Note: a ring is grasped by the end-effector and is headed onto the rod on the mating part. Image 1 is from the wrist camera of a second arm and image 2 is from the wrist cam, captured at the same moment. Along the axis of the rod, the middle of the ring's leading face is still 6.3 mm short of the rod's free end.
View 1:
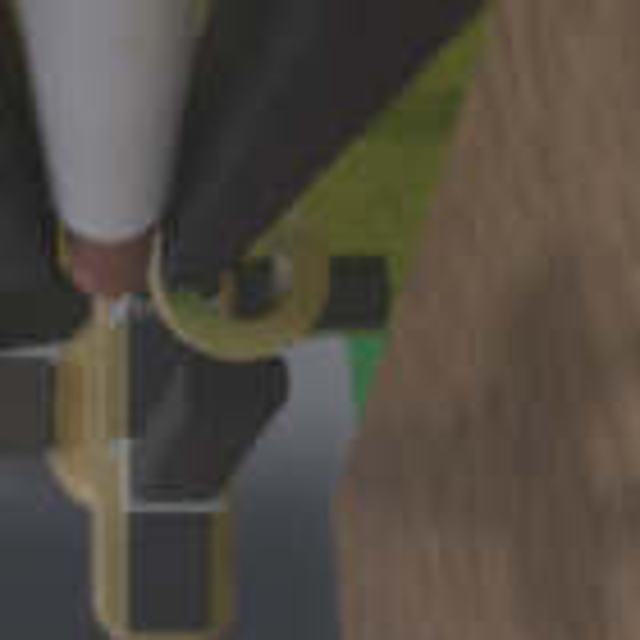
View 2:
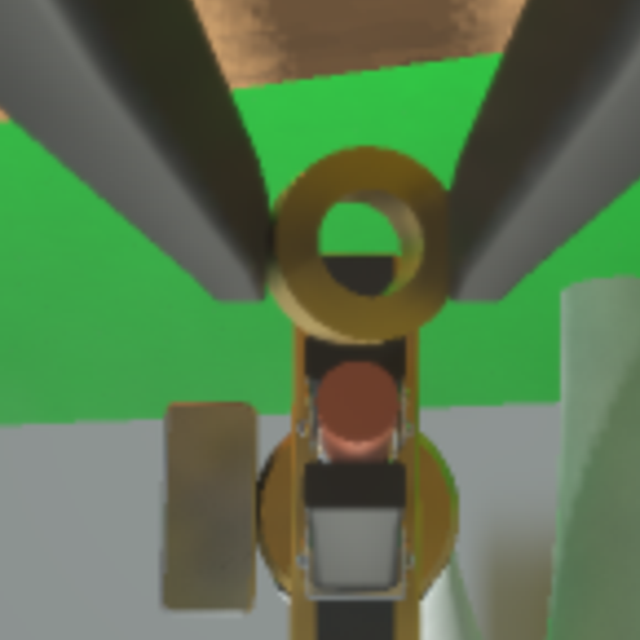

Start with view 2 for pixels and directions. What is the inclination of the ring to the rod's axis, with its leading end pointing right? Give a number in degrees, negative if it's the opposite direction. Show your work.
Leading end at [351, 252]
10 mm back along its center line: [371, 243]
If it were straight, that would be at [351, 232]
The difference has a component of 19.6 px right
At about 7.36 px/mm, that's 19.6 / 7.36 = 2.7 mm
Its back end leans asin(2.7 / 10) = 16° that way, so its leading end points left
=> -16
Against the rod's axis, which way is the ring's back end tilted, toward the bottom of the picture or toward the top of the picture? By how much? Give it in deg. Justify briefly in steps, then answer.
Leading end at [351, 252]
10 mm back along its center line: [371, 243]
If it were straight, that would be at [351, 232]
The difference has a component of 10.0 px toward the bottom of the picture
At about 7.09 px/mm, that's 10.0 / 7.09 = 1.4 mm
Its back end leans asin(1.4 / 10) = 8° that way, so its leading end points toward the top of the picture
=> 8° down
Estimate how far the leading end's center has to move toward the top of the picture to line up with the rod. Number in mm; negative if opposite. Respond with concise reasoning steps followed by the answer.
Leading end at [351, 252], rod at [357, 401]
Gap along the axis ≈ 6.3 mm
Pushed straight on, it lands at [351, 264]
Its miss has a component of 137.2 px toward the top of the picture
Scale that way ≈ 6.66 px/mm
Offset = 137.2 / 6.66 = 20.6 mm
=> -20.6
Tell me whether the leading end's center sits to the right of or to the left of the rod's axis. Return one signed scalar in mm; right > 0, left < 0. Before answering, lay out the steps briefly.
Leading end at [351, 252], rod at [357, 401]
Gap along the axis ≈ 6.3 mm
Pushed straight on, it lands at [351, 264]
Its miss has a component of 5.7 px left
Scale that way ≈ 6.81 px/mm
Offset = 5.7 / 6.81 = 0.8 mm
=> -0.8
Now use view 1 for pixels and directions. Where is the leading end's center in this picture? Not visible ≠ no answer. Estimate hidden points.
[245, 273]
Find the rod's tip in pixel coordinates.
[109, 258]
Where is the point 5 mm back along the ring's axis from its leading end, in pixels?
[238, 271]
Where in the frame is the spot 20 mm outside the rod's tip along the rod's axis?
[109, 285]
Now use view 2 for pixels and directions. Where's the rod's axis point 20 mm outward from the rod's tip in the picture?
[358, 376]
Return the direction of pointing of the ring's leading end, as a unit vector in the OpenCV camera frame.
[-0.26, 0.04, 0.97]
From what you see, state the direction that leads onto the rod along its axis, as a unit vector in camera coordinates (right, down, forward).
[0.01, 0.18, 0.98]
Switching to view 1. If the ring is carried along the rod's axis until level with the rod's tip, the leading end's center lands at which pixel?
[250, 264]
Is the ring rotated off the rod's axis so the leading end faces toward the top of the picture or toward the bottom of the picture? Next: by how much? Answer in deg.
16° down
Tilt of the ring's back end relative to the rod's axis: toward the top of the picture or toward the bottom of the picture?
up
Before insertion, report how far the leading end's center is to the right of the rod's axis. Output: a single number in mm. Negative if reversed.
20.6
